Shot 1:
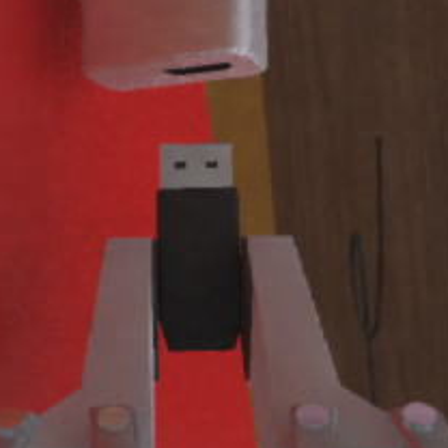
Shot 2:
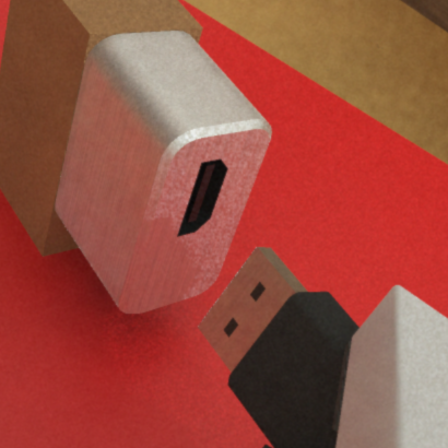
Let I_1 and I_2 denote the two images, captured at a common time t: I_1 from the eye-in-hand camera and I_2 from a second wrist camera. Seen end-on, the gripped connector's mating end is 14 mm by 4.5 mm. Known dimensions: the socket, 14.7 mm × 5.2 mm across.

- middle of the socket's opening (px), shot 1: (198, 69)
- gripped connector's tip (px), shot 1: (195, 145)
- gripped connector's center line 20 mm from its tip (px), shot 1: (198, 246)
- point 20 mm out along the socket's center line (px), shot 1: (199, 164)
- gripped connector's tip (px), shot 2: (237, 286)
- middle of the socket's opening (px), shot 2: (204, 197)
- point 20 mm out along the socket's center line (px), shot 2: (280, 294)
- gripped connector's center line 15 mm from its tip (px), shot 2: (304, 370)
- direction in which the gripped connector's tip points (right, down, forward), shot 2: [-0.64, -0.62, 0.44]
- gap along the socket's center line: 17 mm
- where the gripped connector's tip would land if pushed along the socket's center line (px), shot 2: (171, 199)
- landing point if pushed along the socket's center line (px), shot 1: (194, 61)

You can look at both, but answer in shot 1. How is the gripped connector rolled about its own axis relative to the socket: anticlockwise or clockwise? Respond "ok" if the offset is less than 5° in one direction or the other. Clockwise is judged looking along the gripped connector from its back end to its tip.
clockwise

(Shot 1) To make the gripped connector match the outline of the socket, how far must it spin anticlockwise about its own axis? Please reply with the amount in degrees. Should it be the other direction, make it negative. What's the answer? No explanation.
+22

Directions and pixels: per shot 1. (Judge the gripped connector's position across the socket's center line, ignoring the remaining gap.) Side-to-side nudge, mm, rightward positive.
1 mm

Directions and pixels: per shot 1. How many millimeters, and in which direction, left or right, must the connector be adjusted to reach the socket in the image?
1 mm, right

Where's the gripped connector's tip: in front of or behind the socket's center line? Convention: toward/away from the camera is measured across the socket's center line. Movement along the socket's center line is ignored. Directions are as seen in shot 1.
in front

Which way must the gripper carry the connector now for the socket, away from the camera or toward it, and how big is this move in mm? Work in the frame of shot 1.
Away from the camera, 6 mm.

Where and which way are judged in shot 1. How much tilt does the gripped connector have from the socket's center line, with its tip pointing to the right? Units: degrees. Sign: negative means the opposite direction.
-1
